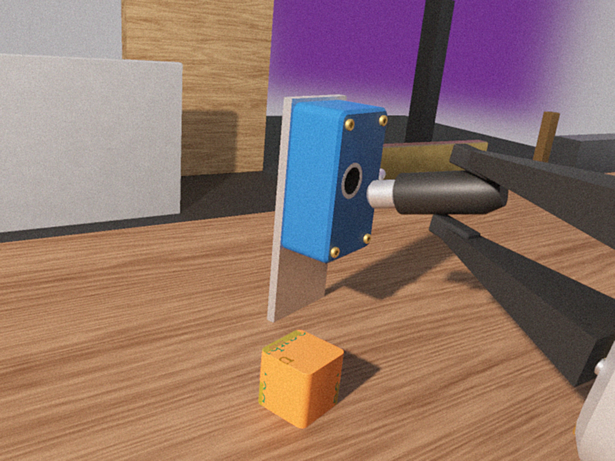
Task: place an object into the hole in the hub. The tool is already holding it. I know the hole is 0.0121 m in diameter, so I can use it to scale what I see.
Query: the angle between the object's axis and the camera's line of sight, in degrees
62.0

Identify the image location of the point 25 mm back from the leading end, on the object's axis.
[427, 193]

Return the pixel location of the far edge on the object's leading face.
[375, 195]

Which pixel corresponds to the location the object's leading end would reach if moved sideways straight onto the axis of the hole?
[372, 186]

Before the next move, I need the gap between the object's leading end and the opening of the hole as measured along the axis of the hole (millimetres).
10.2

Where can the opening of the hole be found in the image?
[352, 180]

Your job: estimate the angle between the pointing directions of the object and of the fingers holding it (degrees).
30.5

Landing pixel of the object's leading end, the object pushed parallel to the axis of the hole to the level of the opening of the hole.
[351, 189]

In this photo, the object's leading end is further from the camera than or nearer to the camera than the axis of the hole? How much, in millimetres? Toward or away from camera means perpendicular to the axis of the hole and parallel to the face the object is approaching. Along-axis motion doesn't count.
1.1 mm further

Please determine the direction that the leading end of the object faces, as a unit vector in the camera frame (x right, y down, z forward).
[-0.83, -0.02, 0.56]

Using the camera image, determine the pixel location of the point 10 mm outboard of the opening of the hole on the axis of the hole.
[372, 186]

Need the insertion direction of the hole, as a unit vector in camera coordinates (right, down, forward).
[-0.79, -0.27, 0.55]

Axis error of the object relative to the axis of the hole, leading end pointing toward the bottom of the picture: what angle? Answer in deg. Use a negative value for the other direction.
14.8

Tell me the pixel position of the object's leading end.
[371, 194]

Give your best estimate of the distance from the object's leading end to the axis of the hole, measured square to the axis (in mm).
3.6

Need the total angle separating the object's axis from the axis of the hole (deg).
14.8
